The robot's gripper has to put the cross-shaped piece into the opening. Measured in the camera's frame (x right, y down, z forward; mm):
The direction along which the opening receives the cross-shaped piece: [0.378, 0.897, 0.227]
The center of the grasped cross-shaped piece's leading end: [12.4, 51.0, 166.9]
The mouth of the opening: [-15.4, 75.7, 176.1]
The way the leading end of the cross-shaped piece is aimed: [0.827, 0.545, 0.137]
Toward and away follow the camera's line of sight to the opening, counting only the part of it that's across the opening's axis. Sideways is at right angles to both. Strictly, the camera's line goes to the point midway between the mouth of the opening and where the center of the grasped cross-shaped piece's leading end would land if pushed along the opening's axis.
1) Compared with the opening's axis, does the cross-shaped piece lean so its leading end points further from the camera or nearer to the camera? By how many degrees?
10 degrees nearer

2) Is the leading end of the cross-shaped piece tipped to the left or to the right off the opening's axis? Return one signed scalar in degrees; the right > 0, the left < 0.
32

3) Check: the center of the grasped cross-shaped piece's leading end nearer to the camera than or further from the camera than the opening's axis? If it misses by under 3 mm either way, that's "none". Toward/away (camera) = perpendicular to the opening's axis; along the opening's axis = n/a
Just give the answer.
Nearer

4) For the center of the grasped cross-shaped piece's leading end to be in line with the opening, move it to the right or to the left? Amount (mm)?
33.7 mm left
